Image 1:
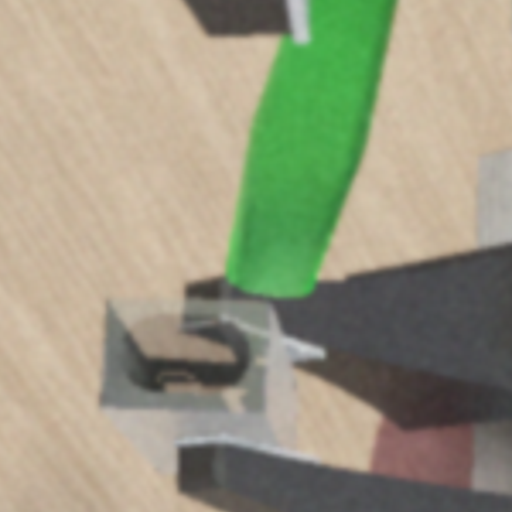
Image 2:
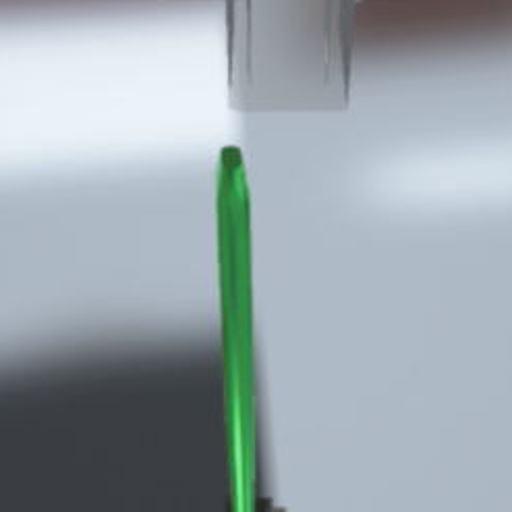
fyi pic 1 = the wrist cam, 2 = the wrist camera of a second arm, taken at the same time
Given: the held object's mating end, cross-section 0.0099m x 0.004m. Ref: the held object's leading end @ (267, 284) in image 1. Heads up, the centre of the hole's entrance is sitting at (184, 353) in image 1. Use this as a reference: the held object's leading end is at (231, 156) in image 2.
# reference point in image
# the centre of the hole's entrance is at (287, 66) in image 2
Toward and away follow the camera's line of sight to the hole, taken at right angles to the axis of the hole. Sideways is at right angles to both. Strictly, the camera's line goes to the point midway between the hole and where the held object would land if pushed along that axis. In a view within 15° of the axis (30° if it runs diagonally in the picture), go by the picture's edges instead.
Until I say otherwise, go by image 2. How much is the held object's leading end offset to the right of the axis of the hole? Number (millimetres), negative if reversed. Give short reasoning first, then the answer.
Leading end at (231, 156), hole at (287, 66)
Gap along the axis ≈ 6.1 mm
Pushed straight in, it lands at (229, 113)
Its miss has a component of 58.0 px to the left
Scale that way ≈ 8.63 px/mm
Offset = 58.0 / 8.63 = 6.7 mm
Answer: -6.7
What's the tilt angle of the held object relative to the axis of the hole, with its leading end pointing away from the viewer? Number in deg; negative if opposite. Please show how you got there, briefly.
Leading end at (231, 156)
50 mm back along its center line: (240, 460)
If it were straight, that would be at (240, 414)
The difference has a component of 49.7 px toward the viewer
At about 5.47 px/mm, that's 49.7 / 5.47 = 9.1 mm
Its rear end leans asin(9.1 / 50) = 10° that way, so its leading end points away from the viewer
Answer: 10
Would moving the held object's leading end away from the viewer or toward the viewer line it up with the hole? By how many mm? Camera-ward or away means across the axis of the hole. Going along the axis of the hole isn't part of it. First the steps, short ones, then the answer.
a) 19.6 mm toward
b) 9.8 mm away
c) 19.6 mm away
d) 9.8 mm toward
Image 2: leading end at (231, 156), hole at (287, 66)
Image 1: leading end at (267, 284), hole at (184, 353)
Let g be the gap along the axis, d the offset away from image 2's camera, and s the offset to the right in image 2
s ≈ -6.7 mm
In image 2 it looks 10.4 mm out along the axis: 0.85 g - 0.53 d - 0.02 s = 10.4
In image 1 it looks 11.8 mm across the axis (right is positive): -0.83 d - 0.55 s = 11.8
Solving: g = 6.0 mm, d = -9.8 mm
Answer: b
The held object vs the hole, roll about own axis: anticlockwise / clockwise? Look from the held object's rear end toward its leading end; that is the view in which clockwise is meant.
clockwise
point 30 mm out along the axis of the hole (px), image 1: (136, 270)
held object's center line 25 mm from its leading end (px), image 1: (288, 208)
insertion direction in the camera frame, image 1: [0.01, 0.15, 0.99]
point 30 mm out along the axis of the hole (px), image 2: (284, 249)
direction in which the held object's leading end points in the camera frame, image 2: [0.01, -0.82, -0.57]
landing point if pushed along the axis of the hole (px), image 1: (272, 300)
